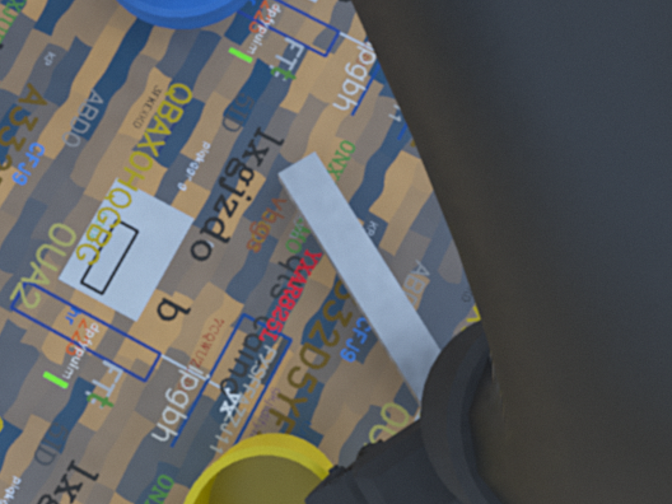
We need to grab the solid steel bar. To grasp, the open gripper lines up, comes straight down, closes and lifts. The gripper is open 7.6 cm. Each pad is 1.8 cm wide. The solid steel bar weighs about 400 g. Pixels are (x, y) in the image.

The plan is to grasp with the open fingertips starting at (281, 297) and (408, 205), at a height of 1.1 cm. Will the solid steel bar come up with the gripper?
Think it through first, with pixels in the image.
Way in: clear.
The fingers overlap it by 0.7 cm from their tips.
Width at the pads: 2.1 cm
Once gripped, the pads press on it head-on.
Weight: about 400 g
Center of mass: (370, 284), 2.0 cm horizontally from the middle of where it's gripped
The pads can hold that.
Answer: Yes.
